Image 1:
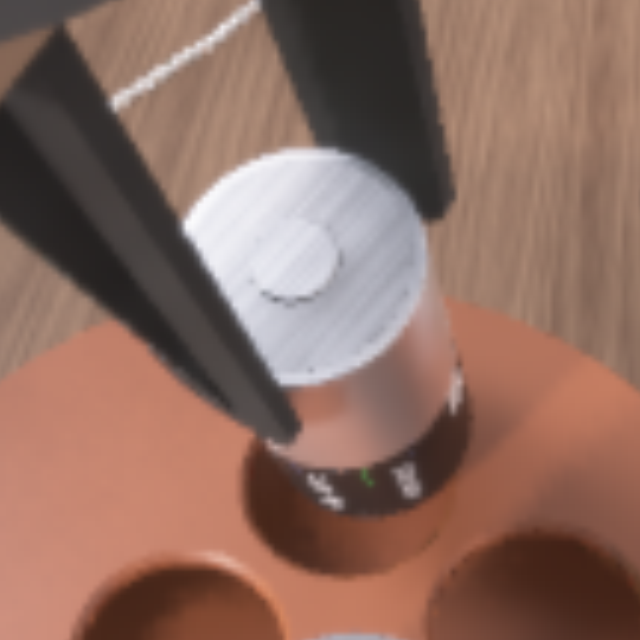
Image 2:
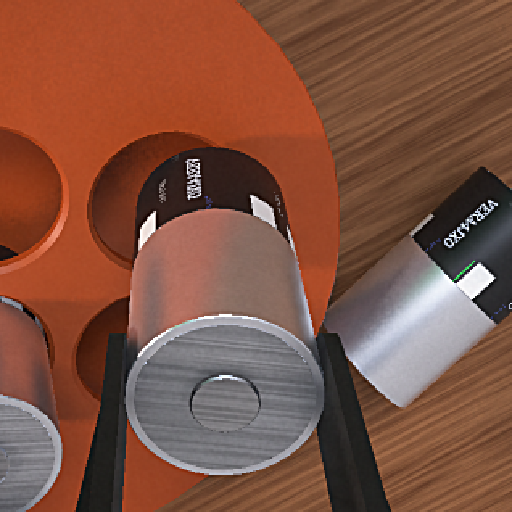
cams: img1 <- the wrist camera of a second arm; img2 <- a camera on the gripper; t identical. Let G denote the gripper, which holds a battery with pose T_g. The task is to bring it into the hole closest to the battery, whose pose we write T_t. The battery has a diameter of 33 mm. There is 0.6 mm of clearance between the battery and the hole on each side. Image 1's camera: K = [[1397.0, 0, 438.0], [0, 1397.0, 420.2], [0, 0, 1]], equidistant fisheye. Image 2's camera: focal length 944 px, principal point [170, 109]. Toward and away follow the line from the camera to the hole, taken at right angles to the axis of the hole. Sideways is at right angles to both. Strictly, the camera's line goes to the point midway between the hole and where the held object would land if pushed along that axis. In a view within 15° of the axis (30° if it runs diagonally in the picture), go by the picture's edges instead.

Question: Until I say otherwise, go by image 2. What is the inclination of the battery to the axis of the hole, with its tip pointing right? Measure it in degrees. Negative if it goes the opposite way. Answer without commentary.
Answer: 11.8
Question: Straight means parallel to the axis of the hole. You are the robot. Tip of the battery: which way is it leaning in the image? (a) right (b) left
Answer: a
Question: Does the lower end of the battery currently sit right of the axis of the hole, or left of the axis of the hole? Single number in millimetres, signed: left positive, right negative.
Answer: -8
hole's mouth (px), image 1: [347, 478]
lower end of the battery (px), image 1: [372, 422]
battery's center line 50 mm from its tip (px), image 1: [312, 298]
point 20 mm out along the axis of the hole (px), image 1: [337, 417]
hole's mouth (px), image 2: [167, 205]
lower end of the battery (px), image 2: [210, 212]
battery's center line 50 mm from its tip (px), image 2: [221, 356]
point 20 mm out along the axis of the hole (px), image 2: [187, 250]
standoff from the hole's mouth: 6 mm
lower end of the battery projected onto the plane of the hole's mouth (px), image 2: [204, 200]
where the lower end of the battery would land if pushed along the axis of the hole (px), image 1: [375, 439]
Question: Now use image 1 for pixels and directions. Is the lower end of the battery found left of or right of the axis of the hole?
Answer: right
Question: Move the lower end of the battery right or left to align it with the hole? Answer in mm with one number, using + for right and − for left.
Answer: -5
